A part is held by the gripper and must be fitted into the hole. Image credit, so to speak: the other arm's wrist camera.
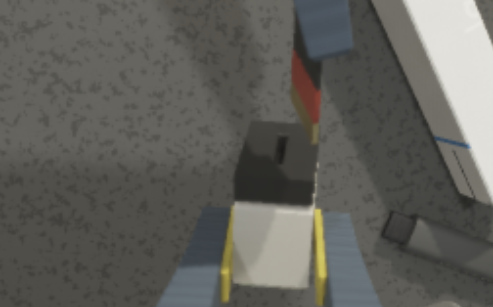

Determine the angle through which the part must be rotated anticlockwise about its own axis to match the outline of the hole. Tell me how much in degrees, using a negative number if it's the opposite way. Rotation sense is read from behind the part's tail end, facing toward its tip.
-20

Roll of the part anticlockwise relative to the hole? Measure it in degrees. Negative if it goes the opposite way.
20

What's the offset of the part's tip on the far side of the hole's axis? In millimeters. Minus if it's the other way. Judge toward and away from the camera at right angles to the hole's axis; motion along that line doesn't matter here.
-12.0

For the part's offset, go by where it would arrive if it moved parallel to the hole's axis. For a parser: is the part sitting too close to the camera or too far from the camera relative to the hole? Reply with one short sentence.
It is too close to the camera.

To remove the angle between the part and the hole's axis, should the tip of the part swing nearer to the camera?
Yes

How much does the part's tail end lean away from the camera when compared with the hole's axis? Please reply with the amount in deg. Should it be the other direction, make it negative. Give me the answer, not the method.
-15
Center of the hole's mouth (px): (280, 148)
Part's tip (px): (303, 120)
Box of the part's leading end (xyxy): [290, 98, 317, 144]
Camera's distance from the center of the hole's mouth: 13.8 cm
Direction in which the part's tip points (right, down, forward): [-0.06, 0.71, 0.70]
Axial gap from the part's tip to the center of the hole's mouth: 10.5 mm
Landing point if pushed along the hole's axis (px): (300, 177)
